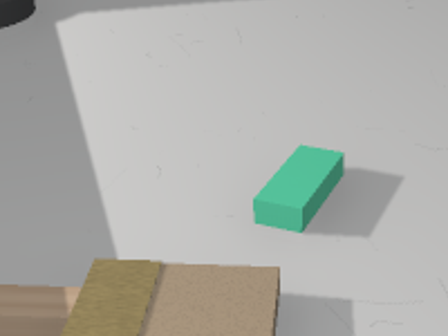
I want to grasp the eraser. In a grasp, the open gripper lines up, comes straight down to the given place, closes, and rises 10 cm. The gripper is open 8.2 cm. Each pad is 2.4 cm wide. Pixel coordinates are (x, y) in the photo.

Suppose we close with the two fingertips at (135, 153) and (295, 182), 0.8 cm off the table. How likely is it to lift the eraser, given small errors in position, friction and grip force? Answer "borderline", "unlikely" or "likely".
unlikely
